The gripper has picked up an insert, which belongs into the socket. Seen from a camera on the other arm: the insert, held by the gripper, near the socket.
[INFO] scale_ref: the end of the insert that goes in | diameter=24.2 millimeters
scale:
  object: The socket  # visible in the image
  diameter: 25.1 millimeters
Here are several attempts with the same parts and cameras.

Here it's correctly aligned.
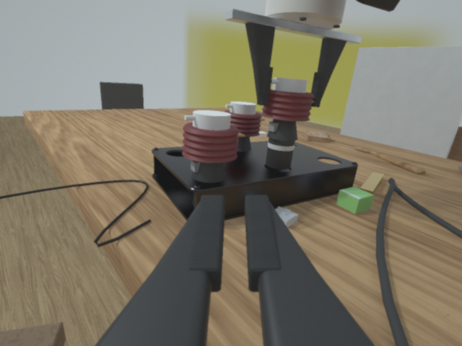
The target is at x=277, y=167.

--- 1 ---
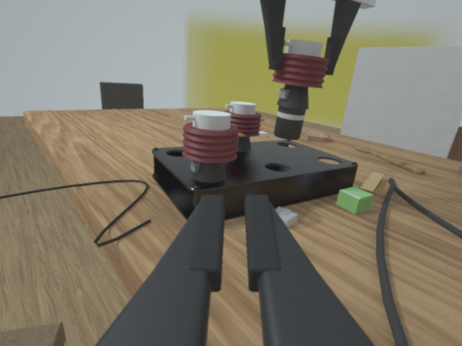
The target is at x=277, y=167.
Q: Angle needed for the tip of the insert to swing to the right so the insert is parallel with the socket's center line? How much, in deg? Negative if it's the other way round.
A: 3
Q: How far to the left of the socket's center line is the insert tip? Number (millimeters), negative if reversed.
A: -4
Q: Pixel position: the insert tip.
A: x=286, y=136

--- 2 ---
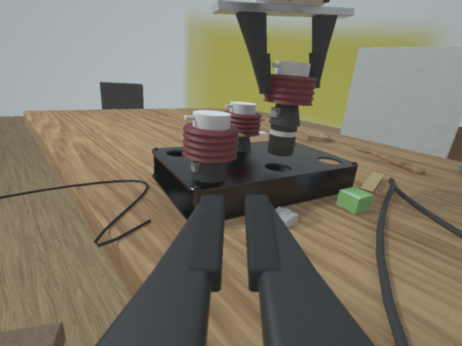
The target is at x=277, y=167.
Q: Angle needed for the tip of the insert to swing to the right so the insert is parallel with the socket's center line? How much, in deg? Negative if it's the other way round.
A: 0
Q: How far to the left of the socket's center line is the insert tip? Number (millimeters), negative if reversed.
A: 0
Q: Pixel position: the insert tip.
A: x=280, y=152

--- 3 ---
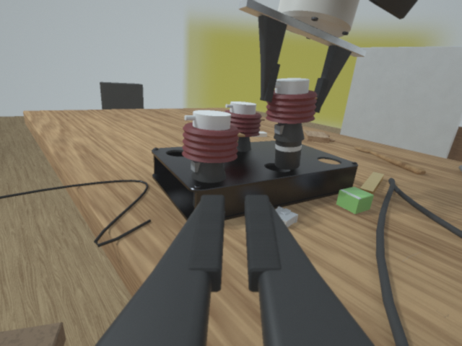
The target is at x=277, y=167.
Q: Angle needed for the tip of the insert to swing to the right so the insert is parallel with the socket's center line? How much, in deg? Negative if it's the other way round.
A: -5
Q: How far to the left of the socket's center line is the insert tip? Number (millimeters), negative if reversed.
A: -9
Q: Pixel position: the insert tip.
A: x=287, y=165

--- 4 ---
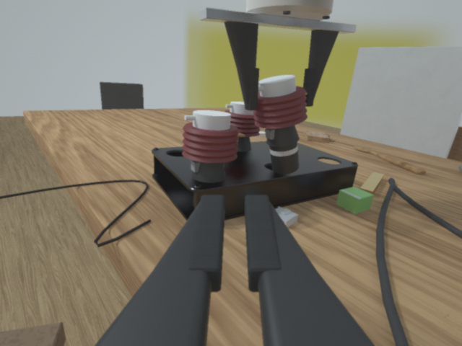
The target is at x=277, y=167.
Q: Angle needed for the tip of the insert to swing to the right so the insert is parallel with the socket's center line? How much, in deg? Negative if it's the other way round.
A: -13
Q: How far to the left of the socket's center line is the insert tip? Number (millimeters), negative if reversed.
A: -7
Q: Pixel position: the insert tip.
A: x=285, y=168

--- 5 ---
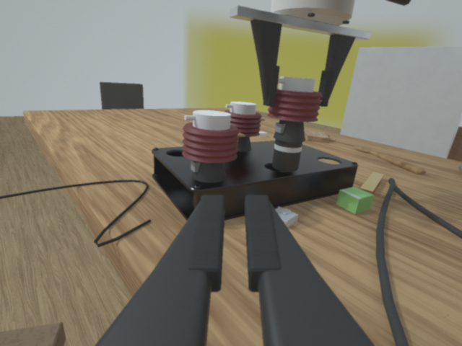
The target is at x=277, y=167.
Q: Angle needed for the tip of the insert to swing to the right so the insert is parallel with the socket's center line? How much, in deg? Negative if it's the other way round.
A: -1
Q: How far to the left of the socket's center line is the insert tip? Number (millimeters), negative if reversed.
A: -7
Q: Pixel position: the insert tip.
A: x=285, y=167

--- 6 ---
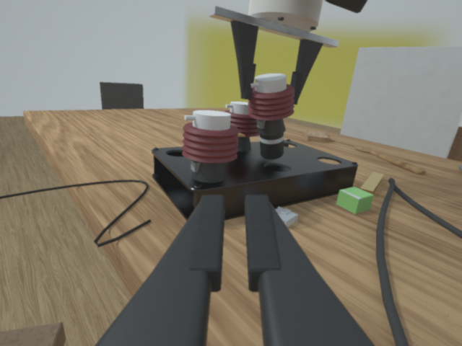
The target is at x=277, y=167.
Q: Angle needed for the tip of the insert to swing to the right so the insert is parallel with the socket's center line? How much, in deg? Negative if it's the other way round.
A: -7
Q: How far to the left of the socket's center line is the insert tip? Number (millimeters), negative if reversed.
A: 8
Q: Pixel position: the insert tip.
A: x=271, y=154

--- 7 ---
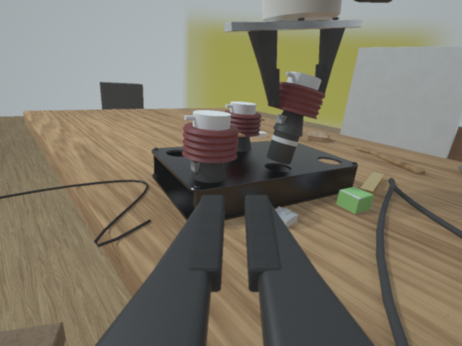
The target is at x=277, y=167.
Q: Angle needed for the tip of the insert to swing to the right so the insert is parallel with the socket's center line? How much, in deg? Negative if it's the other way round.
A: 9
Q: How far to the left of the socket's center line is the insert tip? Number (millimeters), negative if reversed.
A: 0
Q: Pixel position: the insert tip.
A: x=278, y=160
